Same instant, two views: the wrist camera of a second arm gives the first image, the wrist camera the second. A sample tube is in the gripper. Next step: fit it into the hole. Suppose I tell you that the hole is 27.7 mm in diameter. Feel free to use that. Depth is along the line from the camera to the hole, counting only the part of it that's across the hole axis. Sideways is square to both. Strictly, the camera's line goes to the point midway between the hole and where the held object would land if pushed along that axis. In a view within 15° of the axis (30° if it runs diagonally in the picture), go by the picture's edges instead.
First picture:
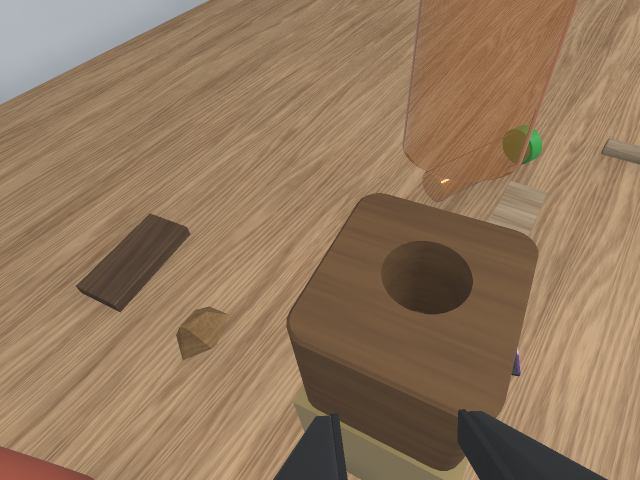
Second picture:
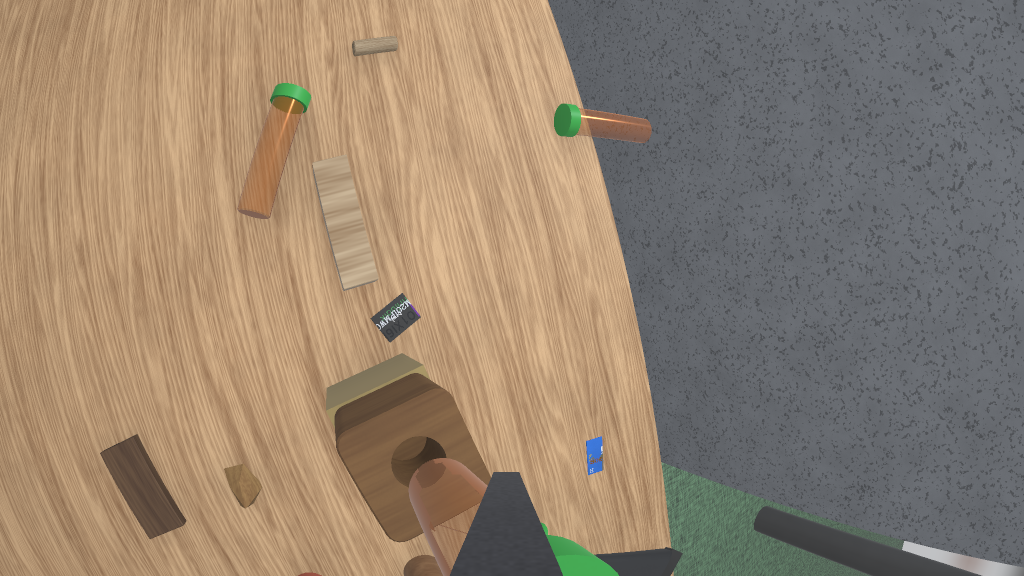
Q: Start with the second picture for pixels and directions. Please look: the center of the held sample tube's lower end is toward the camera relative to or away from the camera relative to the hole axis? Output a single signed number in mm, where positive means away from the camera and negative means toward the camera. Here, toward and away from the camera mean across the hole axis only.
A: -3.7
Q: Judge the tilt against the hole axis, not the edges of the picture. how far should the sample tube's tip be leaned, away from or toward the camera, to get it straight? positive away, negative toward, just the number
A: -8°
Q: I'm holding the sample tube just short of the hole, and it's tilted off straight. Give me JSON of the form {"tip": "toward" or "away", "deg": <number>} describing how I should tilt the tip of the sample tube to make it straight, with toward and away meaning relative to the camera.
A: {"tip": "toward", "deg": 8}
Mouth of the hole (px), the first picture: (426, 275)
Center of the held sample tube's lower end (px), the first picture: (459, 152)
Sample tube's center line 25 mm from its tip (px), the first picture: (486, 35)
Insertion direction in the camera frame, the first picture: [0.08, 0.64, 0.76]
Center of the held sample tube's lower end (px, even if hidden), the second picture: (442, 489)
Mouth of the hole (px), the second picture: (419, 463)
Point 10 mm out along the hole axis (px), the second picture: (423, 469)
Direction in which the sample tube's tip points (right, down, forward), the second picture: [-0.33, 0.16, 0.93]
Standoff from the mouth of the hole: 44.6 mm
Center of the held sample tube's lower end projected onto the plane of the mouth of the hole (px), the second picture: (418, 455)
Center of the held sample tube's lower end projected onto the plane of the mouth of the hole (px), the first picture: (434, 267)
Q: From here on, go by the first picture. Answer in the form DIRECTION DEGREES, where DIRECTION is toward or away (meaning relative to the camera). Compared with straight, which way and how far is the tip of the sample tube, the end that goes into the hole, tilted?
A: toward 8
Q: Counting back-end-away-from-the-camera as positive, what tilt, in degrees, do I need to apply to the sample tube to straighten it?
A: -8 degrees
